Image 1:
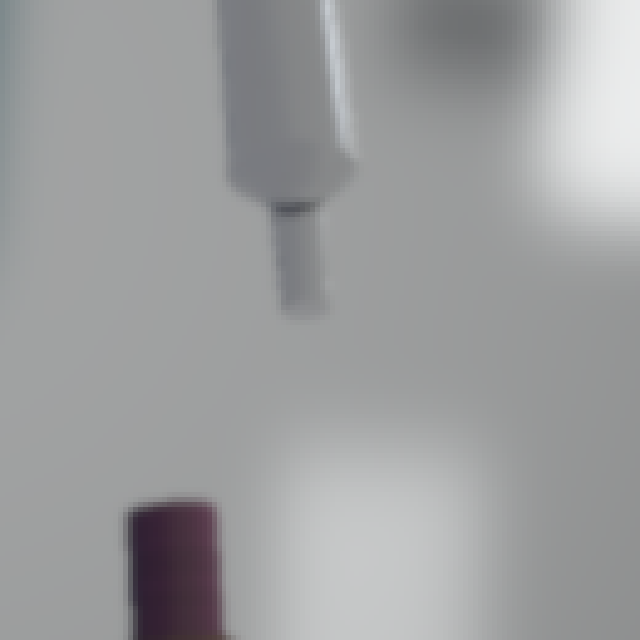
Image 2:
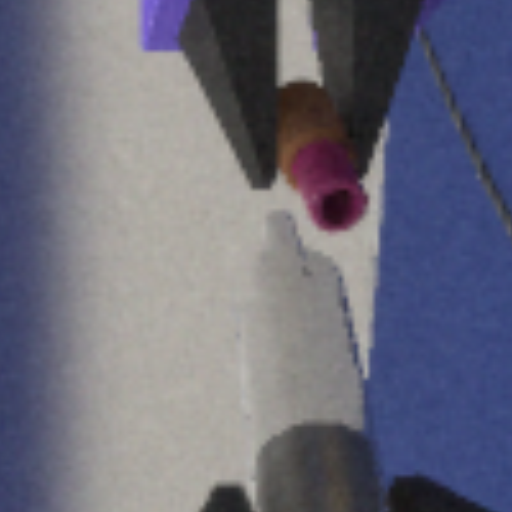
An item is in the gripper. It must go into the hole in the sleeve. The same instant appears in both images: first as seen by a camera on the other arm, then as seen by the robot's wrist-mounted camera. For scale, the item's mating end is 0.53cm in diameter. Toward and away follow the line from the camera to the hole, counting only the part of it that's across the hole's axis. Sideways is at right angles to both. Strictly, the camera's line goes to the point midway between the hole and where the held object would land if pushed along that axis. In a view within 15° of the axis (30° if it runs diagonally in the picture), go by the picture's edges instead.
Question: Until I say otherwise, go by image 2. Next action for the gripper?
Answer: Swing the item's rear end 5° right, pivoting on its tip. Move the item 8 mm right and 12 mm away from the camera. Then guide it straight in.
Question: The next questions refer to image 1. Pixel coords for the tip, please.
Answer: (304, 311)
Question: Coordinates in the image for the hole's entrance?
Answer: (170, 508)
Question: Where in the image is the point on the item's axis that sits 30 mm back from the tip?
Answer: (280, 42)
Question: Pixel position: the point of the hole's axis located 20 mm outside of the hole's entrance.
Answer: (155, 305)
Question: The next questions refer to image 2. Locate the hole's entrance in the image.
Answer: (339, 207)
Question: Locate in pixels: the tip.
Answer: (277, 223)
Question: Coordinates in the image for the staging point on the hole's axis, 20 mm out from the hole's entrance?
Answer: (372, 286)
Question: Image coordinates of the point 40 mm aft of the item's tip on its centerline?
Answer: (310, 442)
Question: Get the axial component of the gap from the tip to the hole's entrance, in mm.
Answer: 16 mm
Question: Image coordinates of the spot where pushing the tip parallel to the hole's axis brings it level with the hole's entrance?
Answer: (256, 161)
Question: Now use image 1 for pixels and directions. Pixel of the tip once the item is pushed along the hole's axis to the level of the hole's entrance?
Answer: (324, 485)
